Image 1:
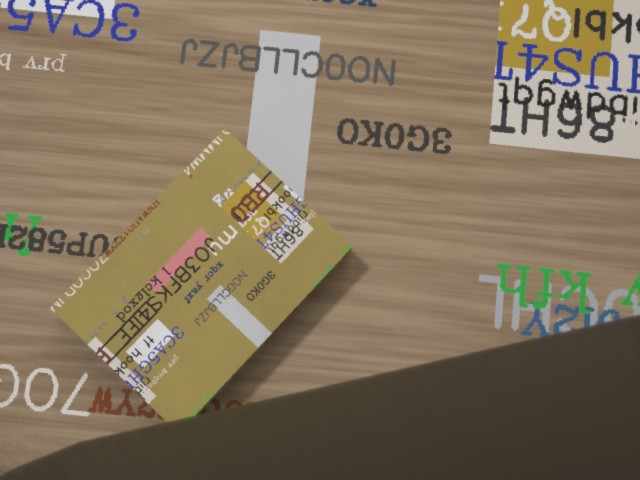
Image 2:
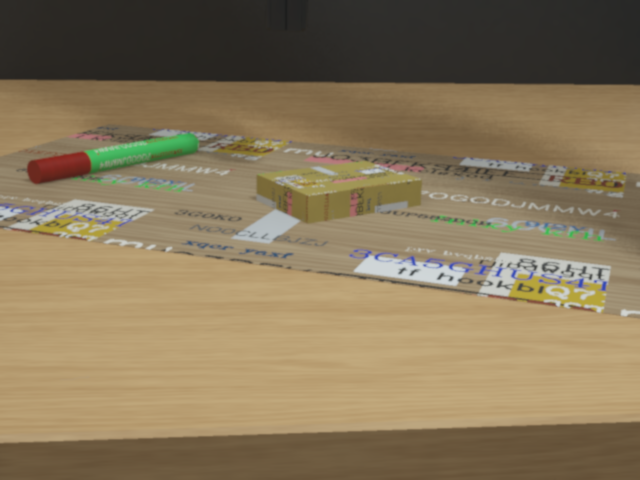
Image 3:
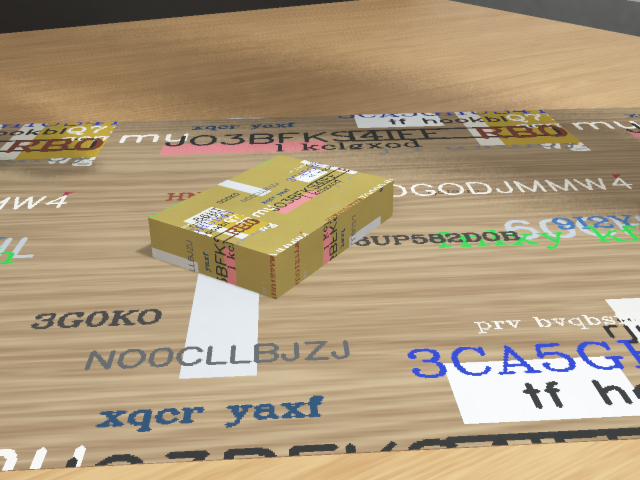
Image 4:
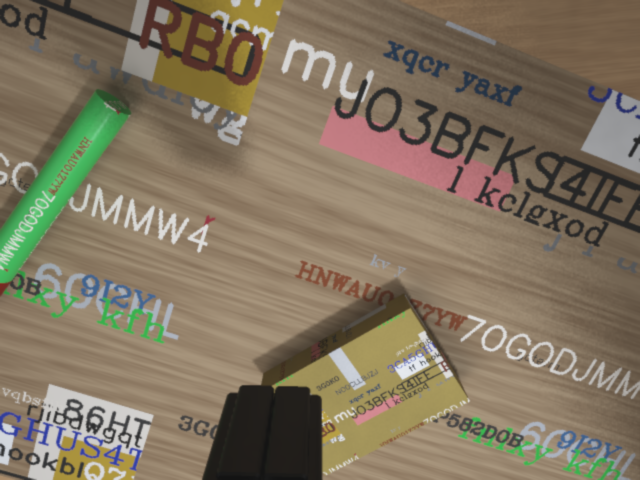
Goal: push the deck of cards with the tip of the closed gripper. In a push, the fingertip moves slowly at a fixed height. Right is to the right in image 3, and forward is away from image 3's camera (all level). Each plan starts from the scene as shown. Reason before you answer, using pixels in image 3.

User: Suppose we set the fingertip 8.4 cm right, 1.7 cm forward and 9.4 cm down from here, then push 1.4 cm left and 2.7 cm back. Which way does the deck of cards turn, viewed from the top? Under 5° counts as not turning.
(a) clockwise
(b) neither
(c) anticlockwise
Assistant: Center of mass: (278, 216)
Path: (344, 171) to (314, 192)
Looking along the push, its line passes 0.1 cm right of the center of mass.
That leaves almost no lever to turn it.
Answer: b

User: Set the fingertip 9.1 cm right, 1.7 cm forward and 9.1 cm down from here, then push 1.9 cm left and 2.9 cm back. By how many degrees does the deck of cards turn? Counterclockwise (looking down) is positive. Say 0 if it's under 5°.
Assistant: Center of mass: (278, 216)
Path: (359, 164) to (319, 187)
The line of the push goes through the center of mass.
That leaves almost no lever to turn it.
Answer: 0
